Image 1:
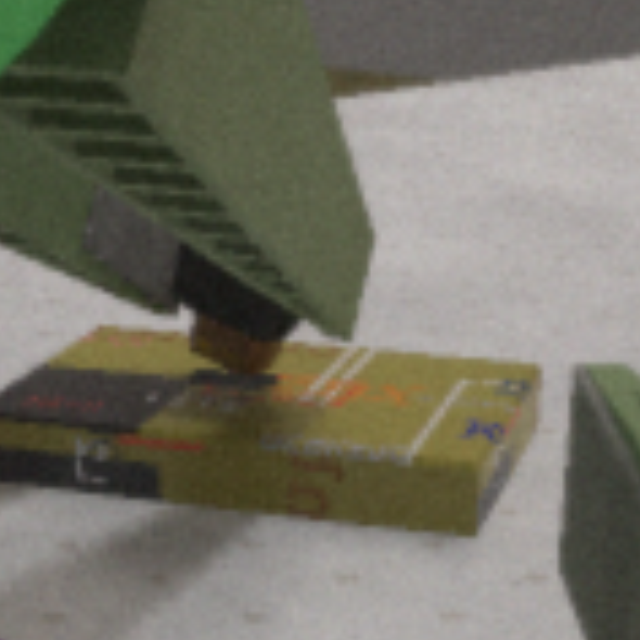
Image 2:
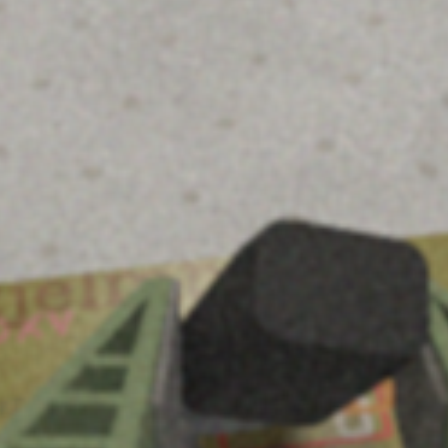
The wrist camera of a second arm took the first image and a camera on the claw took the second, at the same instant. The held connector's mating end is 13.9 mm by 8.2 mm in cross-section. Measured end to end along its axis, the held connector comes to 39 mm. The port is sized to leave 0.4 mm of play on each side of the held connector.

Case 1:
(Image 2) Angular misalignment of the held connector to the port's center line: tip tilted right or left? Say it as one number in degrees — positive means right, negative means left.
-18
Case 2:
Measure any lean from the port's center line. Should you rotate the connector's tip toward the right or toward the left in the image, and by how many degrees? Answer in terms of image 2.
Toward the right, 18°
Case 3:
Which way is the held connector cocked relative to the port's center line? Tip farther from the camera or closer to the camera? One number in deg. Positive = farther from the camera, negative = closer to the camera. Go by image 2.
17
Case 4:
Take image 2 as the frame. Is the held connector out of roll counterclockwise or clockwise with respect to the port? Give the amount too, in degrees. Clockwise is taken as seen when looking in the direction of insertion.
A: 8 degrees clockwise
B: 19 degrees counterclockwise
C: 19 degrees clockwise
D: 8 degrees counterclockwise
A
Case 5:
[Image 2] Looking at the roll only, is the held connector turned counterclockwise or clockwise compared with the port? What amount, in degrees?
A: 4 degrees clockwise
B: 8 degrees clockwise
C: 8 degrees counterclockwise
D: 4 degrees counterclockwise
B
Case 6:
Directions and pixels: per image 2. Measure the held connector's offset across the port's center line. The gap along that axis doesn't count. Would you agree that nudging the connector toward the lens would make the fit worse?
Yes
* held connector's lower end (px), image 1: (229, 353)
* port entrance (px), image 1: (231, 379)
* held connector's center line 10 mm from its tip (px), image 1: (239, 303)
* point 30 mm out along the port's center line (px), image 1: (231, 193)
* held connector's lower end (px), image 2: (231, 389)
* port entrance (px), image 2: (231, 402)
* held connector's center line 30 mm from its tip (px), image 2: (315, 314)
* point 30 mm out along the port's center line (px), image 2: (227, 259)
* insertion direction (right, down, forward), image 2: [0.01, 0.62, 0.78]
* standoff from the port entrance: 5 mm
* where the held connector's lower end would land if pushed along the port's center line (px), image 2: (231, 408)
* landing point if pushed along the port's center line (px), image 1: (229, 381)
